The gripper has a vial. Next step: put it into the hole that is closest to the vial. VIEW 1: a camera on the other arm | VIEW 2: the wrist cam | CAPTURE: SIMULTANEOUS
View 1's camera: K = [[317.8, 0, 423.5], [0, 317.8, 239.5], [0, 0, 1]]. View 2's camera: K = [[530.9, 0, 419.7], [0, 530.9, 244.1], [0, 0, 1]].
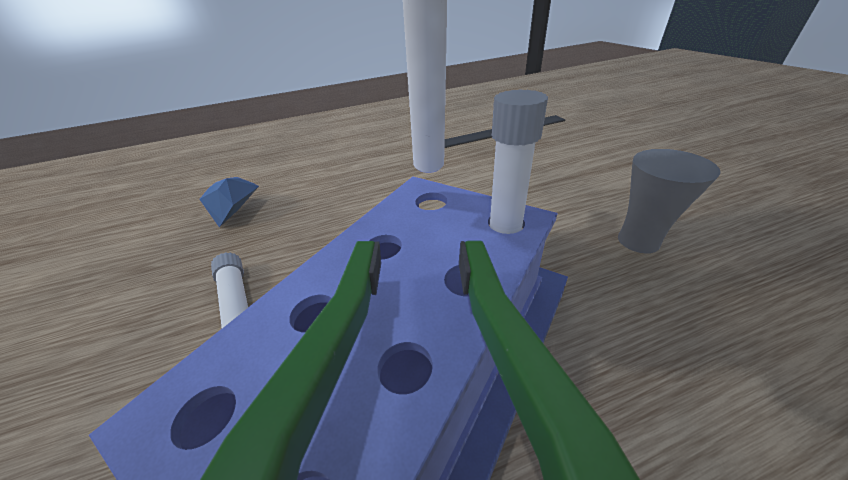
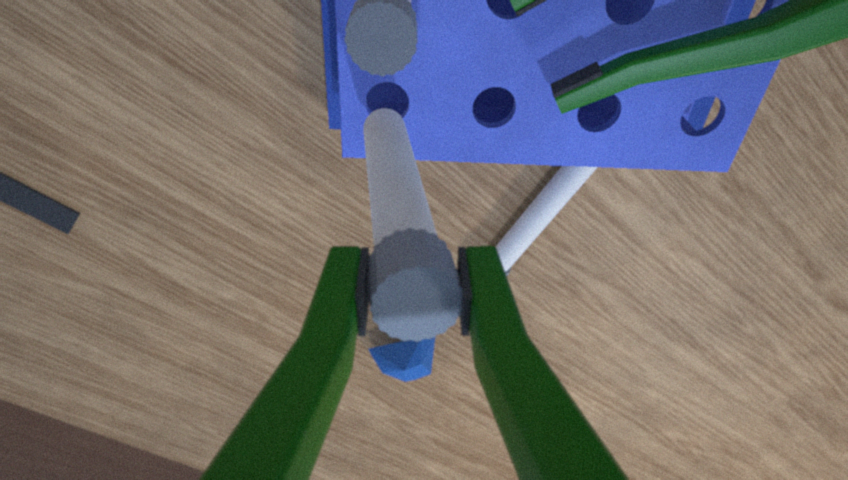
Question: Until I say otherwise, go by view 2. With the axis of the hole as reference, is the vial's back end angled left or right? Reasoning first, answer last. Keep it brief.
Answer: Leading end at (384, 128)
50 mm back along its center line: (396, 195)
If it were straight, that would be at (376, 214)
The difference has a component of 18.7 px right
At about 3.88 px/mm, that's 18.7 / 3.88 = 4.8 mm
Its back end leans asin(4.8 / 50) = 6° that way, so its leading end points left
Answer: right
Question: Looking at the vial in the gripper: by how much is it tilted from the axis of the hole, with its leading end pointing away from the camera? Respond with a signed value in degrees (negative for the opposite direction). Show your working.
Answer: If it were straight, the vial would be seen about 26° from end-on
It's seen about 20° from end-on
Its back end leans 26 - 20 = 6° towards the camera, so its leading end points away from the camera
Answer: 6
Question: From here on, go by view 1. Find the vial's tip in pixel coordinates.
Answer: (428, 164)
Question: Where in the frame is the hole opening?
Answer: (431, 201)
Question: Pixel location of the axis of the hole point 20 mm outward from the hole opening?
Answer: (428, 164)
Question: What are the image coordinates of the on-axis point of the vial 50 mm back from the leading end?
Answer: (425, 42)
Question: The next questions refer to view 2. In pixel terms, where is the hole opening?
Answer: (387, 103)
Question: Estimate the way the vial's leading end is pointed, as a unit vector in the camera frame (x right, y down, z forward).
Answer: [-0.12, -0.53, 0.84]
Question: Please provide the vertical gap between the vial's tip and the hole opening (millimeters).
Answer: 19.7 mm
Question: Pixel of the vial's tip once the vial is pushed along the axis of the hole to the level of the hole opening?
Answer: (386, 103)
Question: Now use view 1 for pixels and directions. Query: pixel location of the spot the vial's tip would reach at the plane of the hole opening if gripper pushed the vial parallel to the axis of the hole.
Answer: (431, 200)
